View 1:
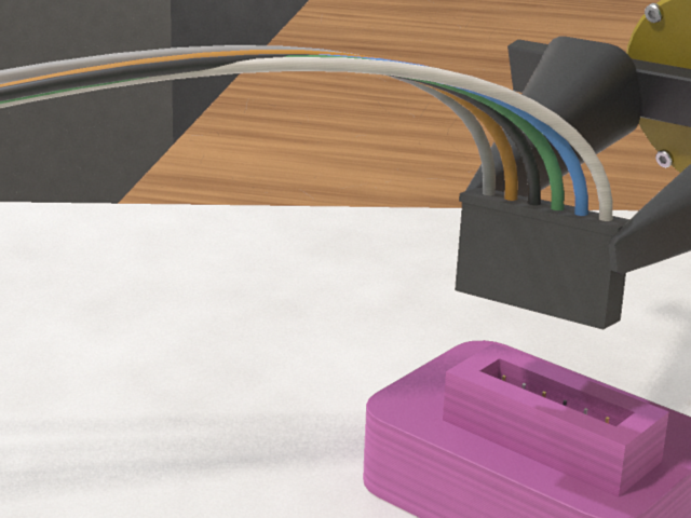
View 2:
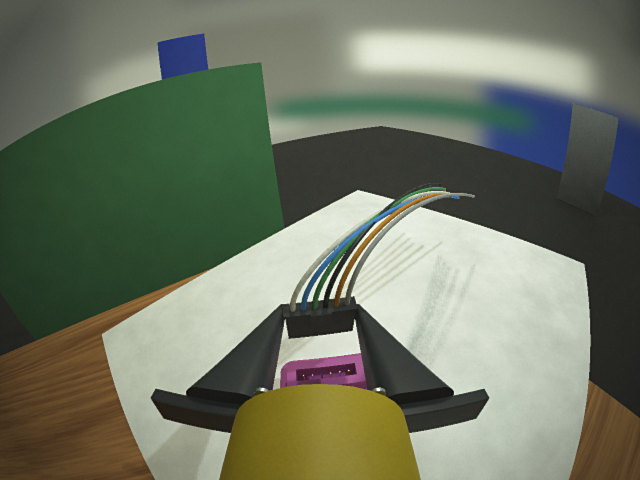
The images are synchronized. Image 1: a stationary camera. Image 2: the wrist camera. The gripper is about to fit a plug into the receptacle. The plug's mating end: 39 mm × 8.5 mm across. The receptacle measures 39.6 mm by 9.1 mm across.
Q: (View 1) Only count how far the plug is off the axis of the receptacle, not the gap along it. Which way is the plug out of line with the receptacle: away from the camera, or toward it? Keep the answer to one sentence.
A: It is out of line toward the camera.

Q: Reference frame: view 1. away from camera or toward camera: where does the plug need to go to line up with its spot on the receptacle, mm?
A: away from camera, 13 mm

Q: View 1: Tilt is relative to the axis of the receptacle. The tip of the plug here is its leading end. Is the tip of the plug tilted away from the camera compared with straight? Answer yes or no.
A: no

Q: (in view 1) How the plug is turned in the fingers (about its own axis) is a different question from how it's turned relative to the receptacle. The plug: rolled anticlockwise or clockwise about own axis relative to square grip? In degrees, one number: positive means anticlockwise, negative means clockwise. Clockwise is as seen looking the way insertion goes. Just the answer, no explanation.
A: 8.3

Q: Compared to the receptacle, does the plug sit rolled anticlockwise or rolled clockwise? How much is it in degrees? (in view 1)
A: Anticlockwise, 3.6°
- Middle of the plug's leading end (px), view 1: (535, 306)
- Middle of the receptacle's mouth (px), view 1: (555, 391)
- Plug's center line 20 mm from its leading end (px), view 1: (544, 222)
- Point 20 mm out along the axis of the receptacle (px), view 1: (562, 319)
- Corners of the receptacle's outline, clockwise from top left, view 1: (478, 371), (499, 358), (635, 412), (615, 426)
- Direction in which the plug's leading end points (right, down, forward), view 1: [-0.06, 0.96, 0.28]
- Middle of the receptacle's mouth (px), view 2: (326, 372)
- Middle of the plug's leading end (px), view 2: (320, 329)
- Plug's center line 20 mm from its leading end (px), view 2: (320, 310)
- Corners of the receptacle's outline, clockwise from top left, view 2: (295, 369), (354, 362), (357, 374), (296, 380)
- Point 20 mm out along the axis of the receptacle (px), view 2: (323, 356)
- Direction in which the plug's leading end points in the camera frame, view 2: [0.00, 0.78, 0.62]
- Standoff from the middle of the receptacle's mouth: 29 mm
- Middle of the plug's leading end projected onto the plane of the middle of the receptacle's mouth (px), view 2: (323, 355)
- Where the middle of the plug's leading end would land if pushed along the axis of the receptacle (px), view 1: (525, 413)
